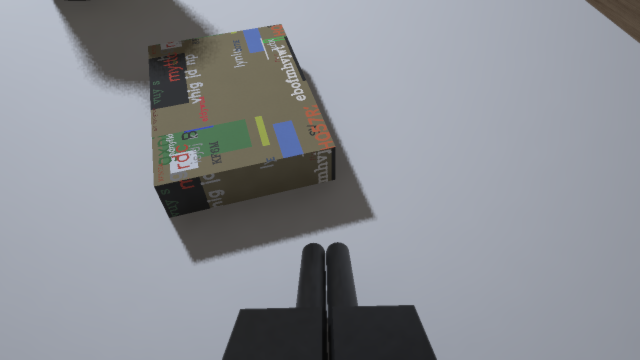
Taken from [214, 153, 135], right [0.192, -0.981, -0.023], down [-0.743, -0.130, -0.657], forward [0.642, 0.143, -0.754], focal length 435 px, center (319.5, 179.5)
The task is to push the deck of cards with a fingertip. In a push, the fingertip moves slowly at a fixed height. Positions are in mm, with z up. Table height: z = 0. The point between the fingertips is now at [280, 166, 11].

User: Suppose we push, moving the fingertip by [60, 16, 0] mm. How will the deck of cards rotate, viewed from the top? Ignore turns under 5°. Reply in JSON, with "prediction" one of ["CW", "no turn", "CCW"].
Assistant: {"prediction": "CCW"}

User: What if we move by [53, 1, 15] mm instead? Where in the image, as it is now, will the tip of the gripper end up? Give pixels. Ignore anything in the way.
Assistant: [350, 130]

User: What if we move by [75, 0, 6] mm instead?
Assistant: [358, 110]
